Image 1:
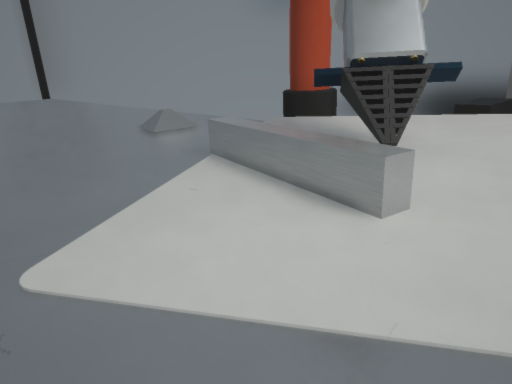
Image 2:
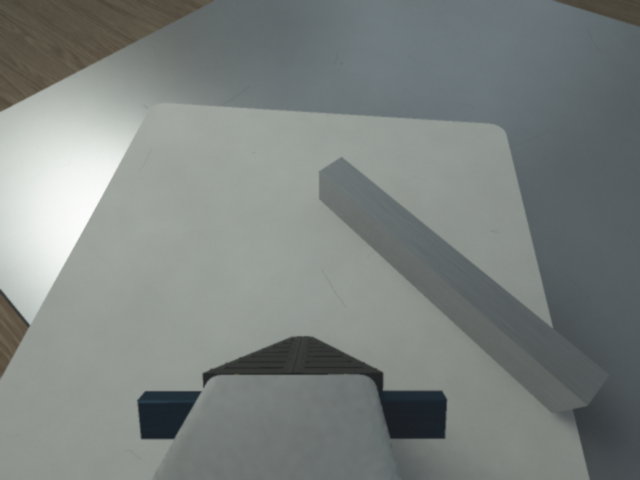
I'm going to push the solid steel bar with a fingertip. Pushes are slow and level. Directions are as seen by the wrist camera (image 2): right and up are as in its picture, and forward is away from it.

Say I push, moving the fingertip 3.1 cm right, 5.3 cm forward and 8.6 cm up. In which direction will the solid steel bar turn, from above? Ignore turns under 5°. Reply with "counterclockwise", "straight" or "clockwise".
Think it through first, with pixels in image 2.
The push goes from (302, 340) to (356, 178).
In image 2, it goes mostly up.
The center of mass is at (432, 267). Projected to the push's height, it's at (430, 271).
The push's line passes left of the center of mass.
Pushing up, left of the center of mass, turns it clockwise.
Answer: clockwise
